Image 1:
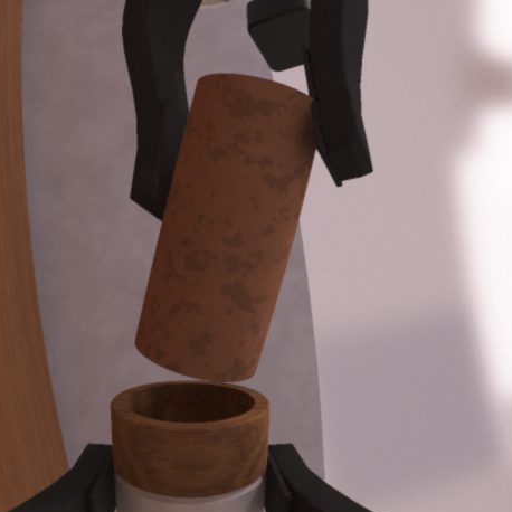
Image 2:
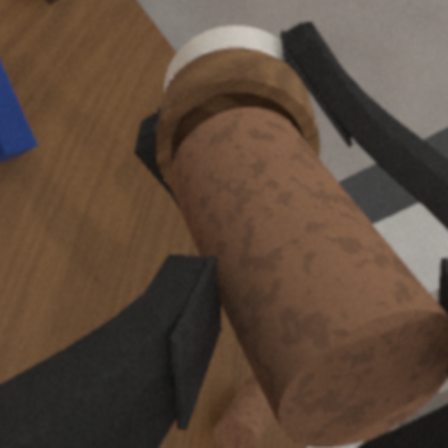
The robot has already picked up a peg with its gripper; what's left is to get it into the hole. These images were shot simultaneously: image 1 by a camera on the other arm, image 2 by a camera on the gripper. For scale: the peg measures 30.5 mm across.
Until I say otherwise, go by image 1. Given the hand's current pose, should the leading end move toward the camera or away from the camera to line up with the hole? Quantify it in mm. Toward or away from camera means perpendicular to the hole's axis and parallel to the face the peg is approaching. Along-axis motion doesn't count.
toward, 2.2 mm
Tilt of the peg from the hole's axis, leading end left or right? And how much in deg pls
left, 14°
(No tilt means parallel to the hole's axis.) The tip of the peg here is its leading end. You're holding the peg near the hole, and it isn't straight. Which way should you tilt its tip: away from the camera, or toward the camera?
toward
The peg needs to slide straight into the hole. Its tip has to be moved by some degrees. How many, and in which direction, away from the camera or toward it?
8 degrees, toward the camera.
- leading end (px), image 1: (195, 354)
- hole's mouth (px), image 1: (190, 400)
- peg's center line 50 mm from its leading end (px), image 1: (247, 151)
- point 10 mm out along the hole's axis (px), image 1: (190, 360)
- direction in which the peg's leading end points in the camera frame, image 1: [-0.24, 0.96, 0.18]
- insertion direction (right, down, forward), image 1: [0.00, 1.00, 0.03]
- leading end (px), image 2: (239, 169)
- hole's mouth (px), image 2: (238, 152)
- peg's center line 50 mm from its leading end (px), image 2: (336, 327)
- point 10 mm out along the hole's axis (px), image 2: (239, 176)
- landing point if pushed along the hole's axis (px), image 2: (237, 142)
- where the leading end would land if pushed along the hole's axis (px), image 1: (195, 397)
